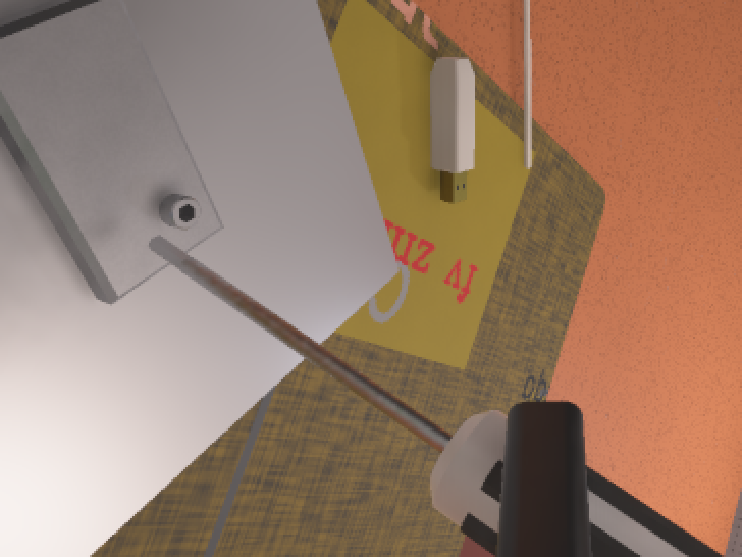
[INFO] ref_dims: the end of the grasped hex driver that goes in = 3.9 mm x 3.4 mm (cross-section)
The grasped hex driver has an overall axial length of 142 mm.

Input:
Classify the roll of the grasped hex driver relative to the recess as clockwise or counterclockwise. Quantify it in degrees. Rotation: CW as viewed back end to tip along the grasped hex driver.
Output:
Unclear from this view: probably between 32° clockwise and 1° counterclockwise. I'd look again from closer, or from another side.
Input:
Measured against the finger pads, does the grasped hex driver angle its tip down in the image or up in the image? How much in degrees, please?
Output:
21° up
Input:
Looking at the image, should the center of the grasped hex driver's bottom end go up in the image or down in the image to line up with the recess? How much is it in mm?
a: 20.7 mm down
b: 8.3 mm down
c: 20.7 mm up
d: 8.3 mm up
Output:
d
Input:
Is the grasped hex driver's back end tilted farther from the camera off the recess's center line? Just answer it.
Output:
yes
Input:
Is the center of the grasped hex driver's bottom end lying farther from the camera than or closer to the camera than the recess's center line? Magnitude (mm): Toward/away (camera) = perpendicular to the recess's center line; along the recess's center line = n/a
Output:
8.4 mm closer
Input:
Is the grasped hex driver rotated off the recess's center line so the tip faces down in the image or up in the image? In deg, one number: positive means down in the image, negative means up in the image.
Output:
-15
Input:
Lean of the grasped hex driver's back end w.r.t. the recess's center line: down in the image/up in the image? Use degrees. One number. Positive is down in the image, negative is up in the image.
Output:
+15
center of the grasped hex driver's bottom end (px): (154, 242)
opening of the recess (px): (186, 213)
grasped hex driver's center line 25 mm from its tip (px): (237, 299)
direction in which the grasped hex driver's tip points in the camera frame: [-0.83, -0.48, 0.27]
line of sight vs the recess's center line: 36°
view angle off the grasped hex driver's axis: 53°
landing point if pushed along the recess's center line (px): (143, 238)
